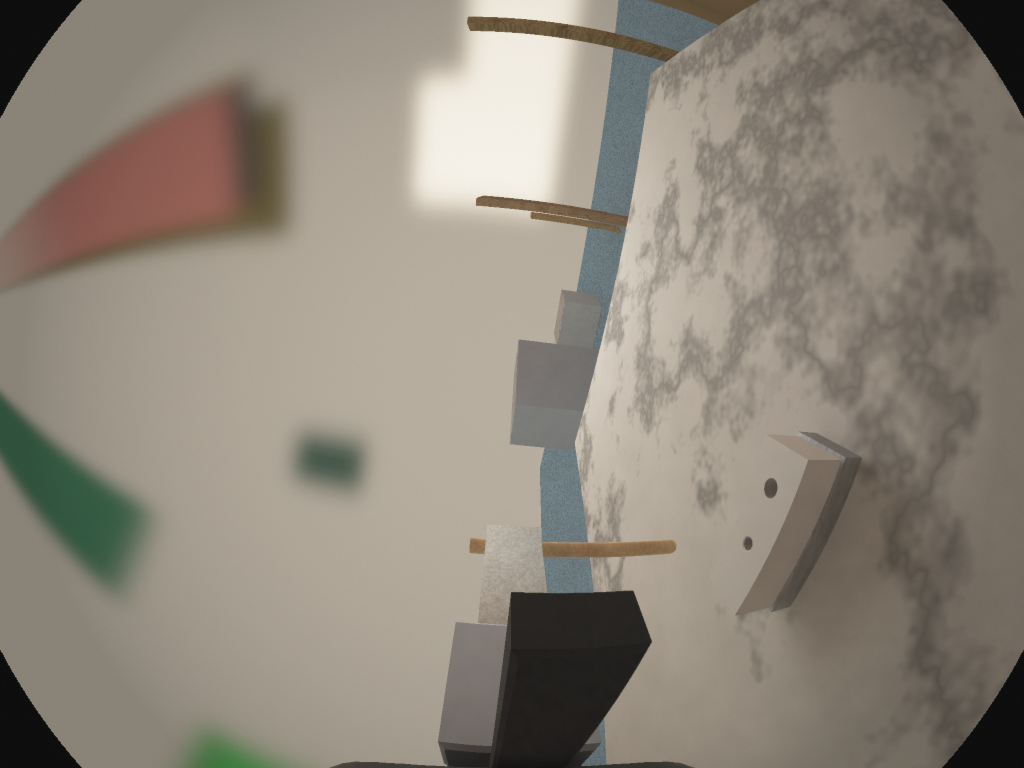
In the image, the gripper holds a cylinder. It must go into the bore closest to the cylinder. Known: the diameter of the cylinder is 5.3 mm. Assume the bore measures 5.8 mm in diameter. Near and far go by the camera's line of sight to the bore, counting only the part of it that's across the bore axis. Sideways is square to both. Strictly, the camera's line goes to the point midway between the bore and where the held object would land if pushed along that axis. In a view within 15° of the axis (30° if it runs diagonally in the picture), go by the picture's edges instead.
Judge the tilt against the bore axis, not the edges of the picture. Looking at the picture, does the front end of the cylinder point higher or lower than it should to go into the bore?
higher
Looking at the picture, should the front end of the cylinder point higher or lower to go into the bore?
lower
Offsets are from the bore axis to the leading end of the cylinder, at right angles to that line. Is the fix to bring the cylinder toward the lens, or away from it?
Away from the lens, 5 mm.
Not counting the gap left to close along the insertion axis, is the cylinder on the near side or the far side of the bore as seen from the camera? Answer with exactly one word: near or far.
near
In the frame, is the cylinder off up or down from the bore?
up
